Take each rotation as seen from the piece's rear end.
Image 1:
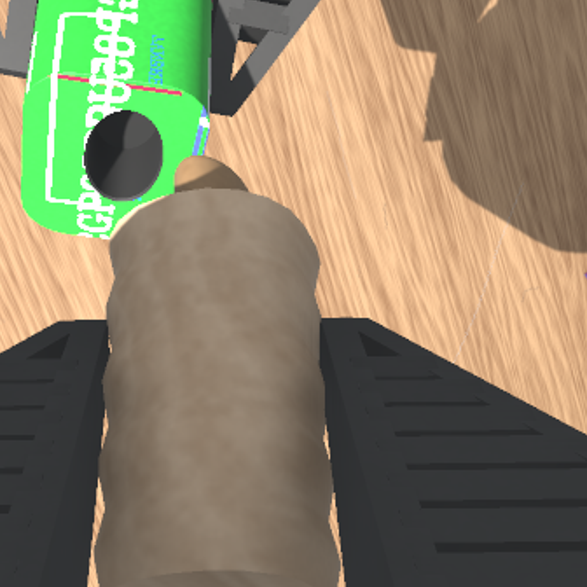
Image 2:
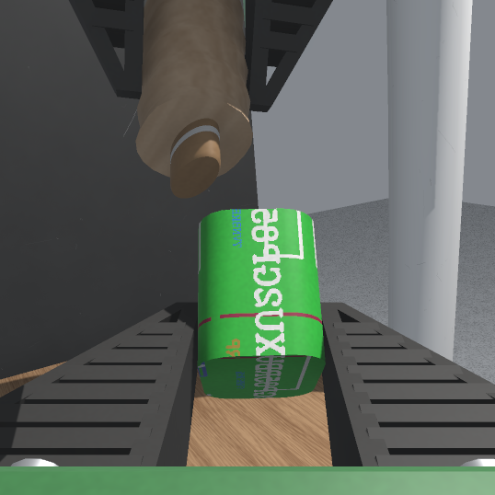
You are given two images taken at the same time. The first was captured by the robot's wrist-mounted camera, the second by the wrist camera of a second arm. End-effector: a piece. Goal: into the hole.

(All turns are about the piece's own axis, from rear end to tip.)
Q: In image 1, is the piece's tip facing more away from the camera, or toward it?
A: away
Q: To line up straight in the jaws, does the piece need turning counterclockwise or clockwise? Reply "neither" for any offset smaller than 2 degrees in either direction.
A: clockwise
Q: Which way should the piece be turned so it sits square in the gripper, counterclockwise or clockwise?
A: clockwise
